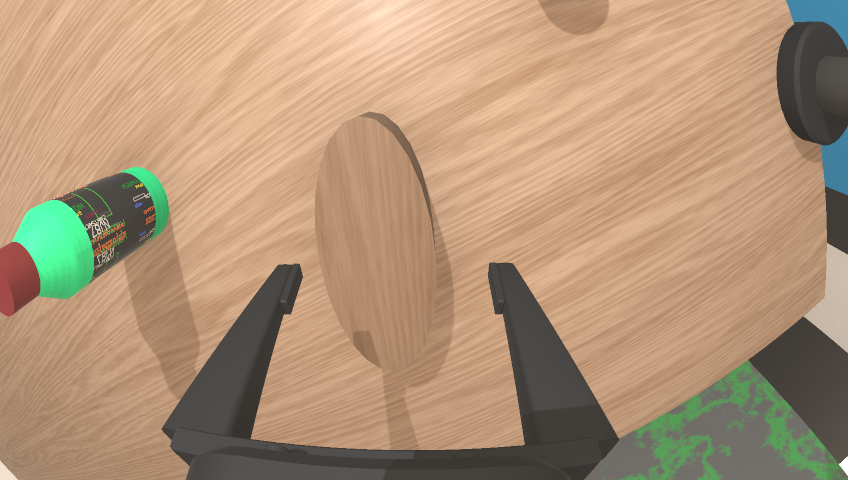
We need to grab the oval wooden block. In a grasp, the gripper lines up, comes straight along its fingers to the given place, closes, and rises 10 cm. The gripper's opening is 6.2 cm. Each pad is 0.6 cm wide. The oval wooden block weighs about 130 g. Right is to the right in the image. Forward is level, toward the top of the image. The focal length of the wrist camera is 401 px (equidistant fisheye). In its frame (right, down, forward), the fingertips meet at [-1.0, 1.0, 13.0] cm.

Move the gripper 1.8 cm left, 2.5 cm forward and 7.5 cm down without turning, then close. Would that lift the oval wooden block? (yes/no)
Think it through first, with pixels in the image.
Open fingertips: [304, 159] and [429, 155]
Their height above the table: 1.5 cm
Way in: clear.
The fingers overlap it by 2.5 cm from their tips.
Width at the pads: 4.4 cm
Once gripped, the pads press on it about 20° from head-on.
Weight: about 130 g
Center of mass: [380, 245]
The pads can hold that.
Answer: yes

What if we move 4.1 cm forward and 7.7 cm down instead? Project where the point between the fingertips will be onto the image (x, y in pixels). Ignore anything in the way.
[402, 123]

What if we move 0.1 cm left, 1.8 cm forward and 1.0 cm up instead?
[385, 227]

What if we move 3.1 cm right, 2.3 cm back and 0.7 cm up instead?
[484, 340]

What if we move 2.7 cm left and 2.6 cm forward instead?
[304, 193]
